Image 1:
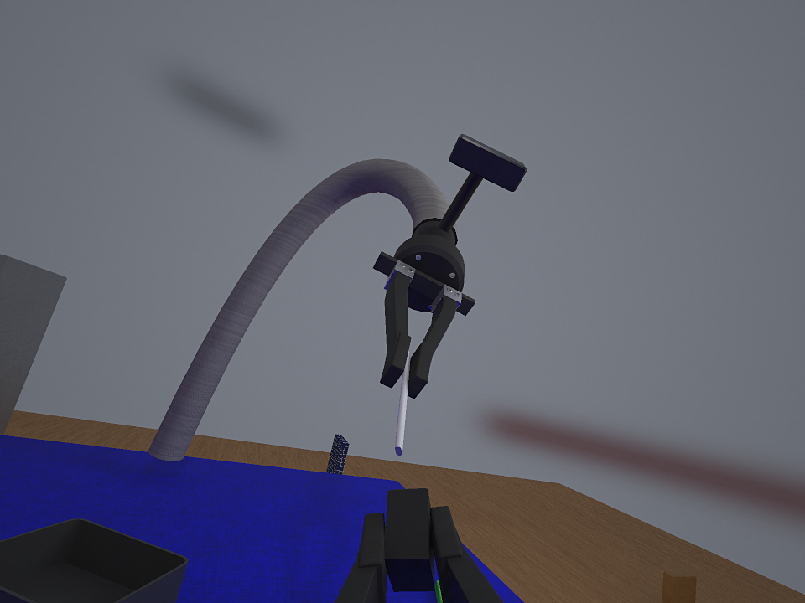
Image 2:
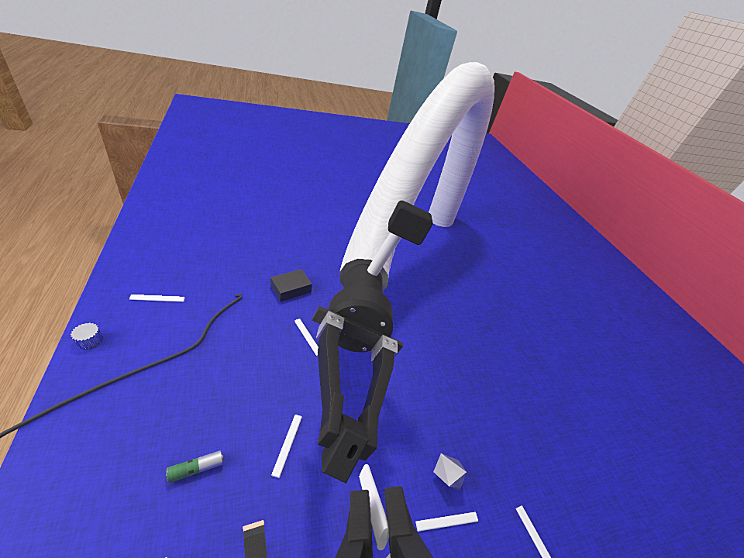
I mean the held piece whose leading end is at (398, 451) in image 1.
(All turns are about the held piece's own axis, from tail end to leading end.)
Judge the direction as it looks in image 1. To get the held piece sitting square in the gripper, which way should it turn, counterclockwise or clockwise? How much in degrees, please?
clockwise, 32°

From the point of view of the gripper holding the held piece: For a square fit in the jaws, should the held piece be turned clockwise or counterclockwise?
counterclockwise
